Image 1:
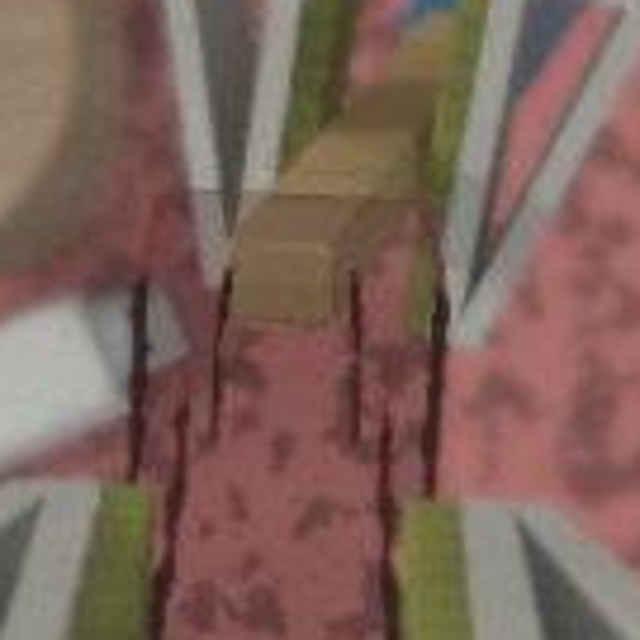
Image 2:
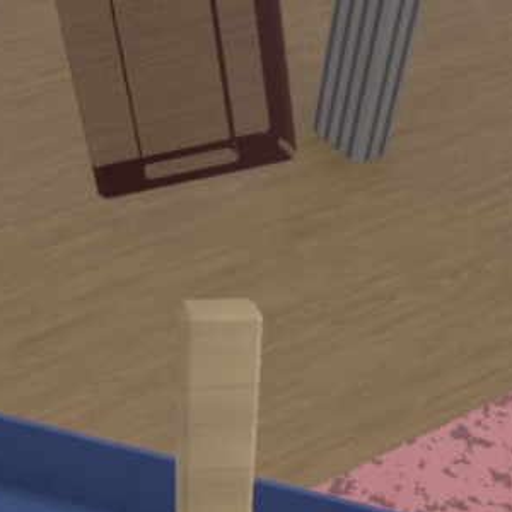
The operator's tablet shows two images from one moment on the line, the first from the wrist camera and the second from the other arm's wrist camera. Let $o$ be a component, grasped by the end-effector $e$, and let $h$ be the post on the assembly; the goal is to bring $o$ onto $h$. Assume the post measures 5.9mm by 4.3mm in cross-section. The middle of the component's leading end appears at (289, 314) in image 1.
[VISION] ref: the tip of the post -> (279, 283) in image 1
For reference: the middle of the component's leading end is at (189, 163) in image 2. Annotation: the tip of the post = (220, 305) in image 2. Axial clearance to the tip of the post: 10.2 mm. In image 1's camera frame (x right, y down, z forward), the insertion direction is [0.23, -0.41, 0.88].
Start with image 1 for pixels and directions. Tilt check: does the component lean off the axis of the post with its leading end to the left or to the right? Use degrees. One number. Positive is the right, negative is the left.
-12
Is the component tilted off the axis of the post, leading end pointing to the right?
No
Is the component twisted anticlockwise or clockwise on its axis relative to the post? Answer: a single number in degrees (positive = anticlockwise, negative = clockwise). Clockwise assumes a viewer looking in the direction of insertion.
-2
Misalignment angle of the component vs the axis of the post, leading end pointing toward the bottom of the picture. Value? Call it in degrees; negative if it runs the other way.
0
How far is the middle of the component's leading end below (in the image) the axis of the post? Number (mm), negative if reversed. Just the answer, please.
-2
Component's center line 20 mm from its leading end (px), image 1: (282, 460)
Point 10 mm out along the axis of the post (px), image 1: (232, 342)
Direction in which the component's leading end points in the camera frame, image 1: [0.03, -0.42, 0.91]
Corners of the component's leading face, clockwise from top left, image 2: (91, 166), (267, 129), (300, 159), (99, 202)
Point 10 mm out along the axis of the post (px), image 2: (225, 162)
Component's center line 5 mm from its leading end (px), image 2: (175, 82)
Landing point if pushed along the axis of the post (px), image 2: (186, 313)
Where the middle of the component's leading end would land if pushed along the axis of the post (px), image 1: (334, 256)
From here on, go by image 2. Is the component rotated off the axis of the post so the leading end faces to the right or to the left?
Right
